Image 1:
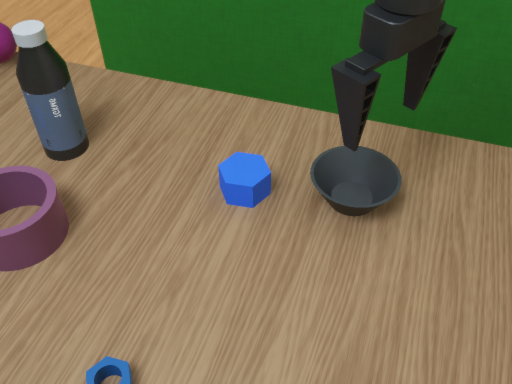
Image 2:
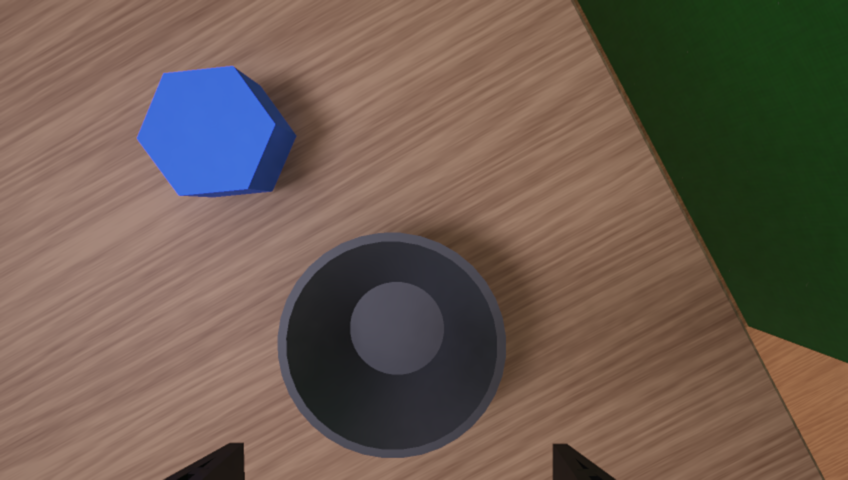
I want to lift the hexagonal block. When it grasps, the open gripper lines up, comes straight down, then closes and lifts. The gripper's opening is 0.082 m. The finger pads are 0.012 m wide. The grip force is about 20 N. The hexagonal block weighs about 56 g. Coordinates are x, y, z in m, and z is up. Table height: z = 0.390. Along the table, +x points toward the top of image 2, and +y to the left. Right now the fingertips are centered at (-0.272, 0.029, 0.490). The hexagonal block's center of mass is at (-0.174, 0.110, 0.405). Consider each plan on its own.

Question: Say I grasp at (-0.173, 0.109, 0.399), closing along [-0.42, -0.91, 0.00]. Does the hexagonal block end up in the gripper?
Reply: Yes

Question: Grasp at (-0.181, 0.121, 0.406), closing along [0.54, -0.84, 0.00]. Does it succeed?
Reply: Yes.

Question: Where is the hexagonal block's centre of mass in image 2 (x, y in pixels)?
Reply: (222, 137)

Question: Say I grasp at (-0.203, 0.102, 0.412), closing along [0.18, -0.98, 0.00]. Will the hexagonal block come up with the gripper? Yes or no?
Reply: No

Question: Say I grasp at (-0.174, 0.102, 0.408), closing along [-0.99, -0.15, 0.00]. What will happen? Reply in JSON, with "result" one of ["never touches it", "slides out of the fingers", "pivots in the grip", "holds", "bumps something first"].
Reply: {"result": "holds"}

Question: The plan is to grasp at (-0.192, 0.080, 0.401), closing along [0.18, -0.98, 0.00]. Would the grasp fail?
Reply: Yes.
